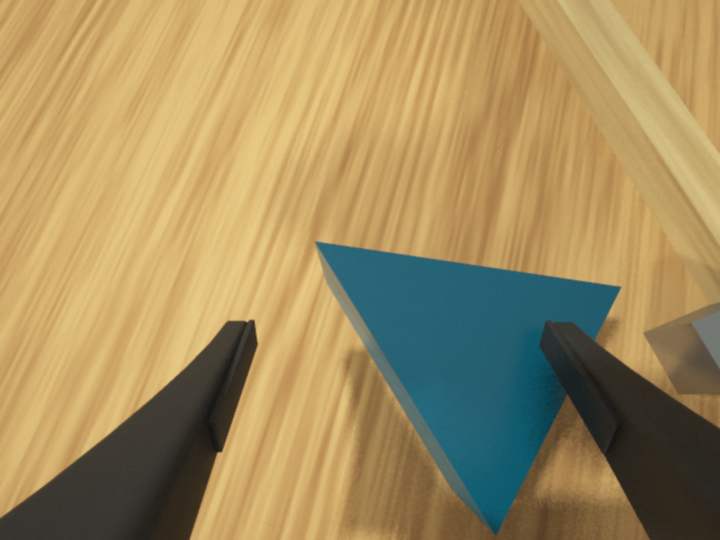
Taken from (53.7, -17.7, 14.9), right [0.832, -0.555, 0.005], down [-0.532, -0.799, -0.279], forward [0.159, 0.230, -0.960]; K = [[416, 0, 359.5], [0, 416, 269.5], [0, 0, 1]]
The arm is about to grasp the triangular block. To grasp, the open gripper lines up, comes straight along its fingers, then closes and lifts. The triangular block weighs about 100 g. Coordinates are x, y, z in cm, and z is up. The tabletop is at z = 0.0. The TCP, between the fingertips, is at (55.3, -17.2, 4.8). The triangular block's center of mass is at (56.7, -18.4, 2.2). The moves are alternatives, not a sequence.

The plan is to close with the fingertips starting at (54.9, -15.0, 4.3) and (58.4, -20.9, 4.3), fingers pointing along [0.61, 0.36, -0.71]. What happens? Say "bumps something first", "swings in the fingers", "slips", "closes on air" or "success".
bumps something first

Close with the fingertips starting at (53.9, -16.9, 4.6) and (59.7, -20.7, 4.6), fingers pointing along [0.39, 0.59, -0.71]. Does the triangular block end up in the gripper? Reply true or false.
false

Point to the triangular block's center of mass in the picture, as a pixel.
(454, 352)
